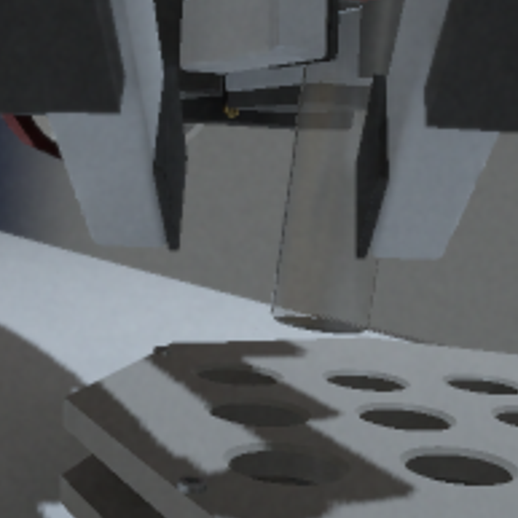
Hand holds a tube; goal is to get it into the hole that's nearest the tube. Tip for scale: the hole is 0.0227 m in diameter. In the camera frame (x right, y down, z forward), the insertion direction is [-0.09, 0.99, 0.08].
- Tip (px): (319, 324)
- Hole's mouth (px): (286, 462)
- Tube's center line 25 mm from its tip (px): (337, 198)
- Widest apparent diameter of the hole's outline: 115 px
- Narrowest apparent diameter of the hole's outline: 36 px
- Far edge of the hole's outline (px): (288, 445)
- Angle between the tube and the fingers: 91 degrees
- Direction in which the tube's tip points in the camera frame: [-0.13, 0.99, 0.07]
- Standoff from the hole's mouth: 27.3 mm
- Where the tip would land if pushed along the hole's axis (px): (305, 457)
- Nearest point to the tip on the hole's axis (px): (300, 327)
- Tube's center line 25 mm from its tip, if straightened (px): (331, 197)

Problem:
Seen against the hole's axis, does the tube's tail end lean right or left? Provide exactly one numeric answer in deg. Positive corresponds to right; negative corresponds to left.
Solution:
3

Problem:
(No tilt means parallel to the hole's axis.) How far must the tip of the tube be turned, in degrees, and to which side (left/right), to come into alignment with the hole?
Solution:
3 degrees, right

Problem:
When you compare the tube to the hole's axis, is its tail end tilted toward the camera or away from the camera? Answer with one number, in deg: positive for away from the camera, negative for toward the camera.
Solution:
1

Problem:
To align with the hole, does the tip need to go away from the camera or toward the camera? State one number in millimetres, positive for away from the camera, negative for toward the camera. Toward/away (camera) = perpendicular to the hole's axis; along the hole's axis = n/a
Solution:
-4.6

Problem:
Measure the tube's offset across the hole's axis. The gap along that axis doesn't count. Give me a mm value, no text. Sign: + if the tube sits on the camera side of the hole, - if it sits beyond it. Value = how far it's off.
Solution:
-4.6
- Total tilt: 3 degrees
